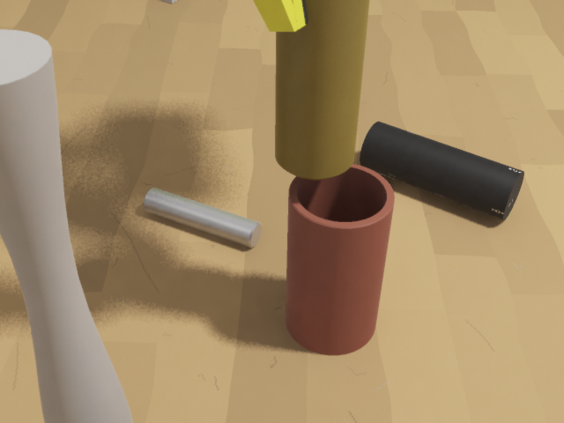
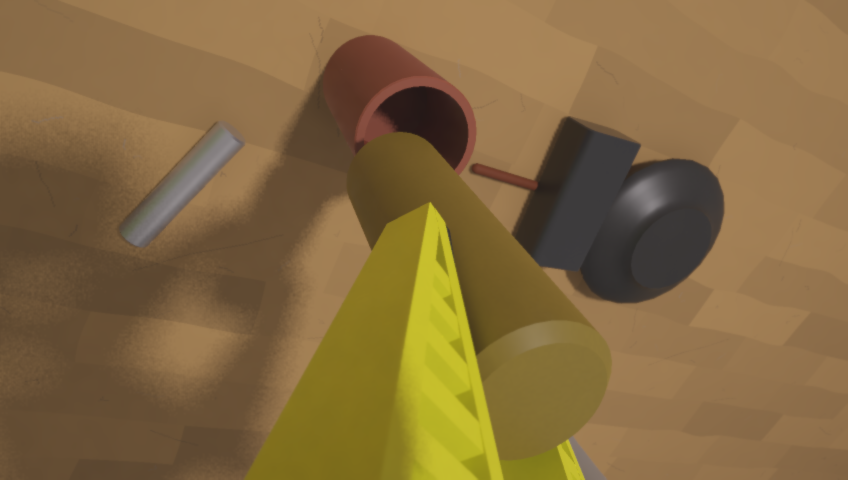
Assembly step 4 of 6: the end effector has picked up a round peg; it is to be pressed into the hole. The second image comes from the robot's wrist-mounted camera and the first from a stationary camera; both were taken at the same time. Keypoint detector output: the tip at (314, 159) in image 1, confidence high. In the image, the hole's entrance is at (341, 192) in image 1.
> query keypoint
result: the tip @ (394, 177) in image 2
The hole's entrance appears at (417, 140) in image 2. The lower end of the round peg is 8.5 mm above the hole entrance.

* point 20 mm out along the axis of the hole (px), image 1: (346, 140)
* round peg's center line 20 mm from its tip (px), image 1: (317, 105)
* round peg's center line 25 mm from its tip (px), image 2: (422, 221)
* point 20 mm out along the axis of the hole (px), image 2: (441, 168)
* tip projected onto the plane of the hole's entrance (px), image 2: (386, 164)
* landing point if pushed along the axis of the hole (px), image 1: (313, 181)
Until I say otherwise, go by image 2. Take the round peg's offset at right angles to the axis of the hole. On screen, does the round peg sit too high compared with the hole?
No
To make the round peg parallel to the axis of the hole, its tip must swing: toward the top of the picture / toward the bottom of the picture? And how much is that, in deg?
0 deg
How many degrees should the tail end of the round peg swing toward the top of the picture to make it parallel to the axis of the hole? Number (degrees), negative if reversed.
0
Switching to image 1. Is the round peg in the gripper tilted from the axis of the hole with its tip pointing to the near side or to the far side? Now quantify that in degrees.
0 deg
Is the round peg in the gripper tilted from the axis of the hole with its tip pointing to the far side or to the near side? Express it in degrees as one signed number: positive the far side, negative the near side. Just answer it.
0
